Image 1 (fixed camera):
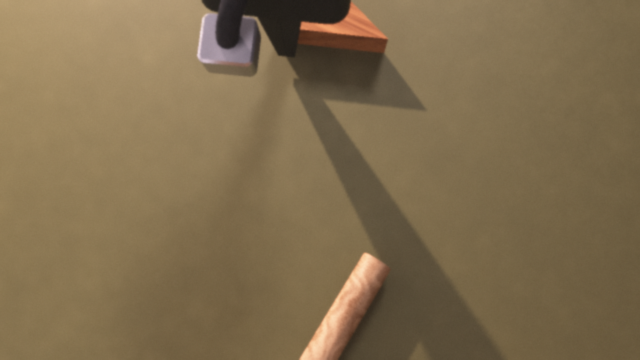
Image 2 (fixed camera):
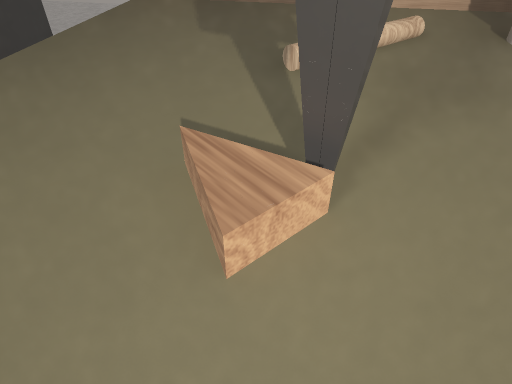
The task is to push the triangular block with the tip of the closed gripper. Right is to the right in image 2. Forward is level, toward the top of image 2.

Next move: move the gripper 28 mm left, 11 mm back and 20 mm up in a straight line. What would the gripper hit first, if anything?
The triangular block
